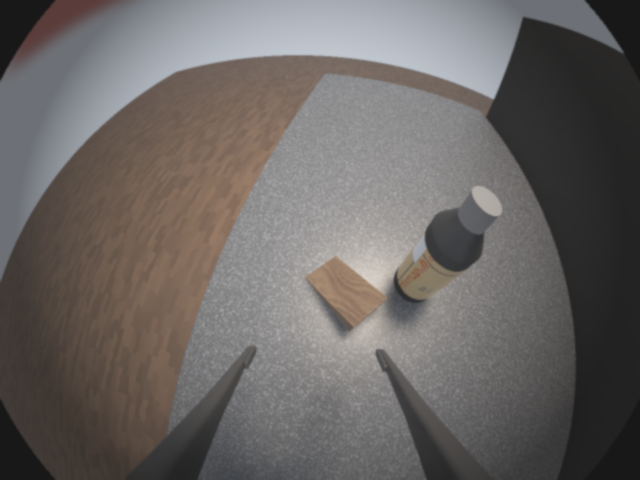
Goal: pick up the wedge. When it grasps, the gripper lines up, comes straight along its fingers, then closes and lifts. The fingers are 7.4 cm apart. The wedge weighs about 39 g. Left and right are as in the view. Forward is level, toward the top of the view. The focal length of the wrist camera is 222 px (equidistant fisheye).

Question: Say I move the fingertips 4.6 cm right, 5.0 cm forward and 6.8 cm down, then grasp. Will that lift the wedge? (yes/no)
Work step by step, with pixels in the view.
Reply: Open fingertips: [325, 303] and [398, 302]
Their height above the table: 3.2 cm
Way in: clear.
The fingers overlap it by 0.1 cm from their tips.
They meet a corner or a slope.
That's too steep for friction to hold.
Answer: no

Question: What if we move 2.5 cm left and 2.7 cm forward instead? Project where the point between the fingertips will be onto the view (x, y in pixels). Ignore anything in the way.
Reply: [278, 310]

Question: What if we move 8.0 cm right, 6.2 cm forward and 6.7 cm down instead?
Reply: [394, 290]
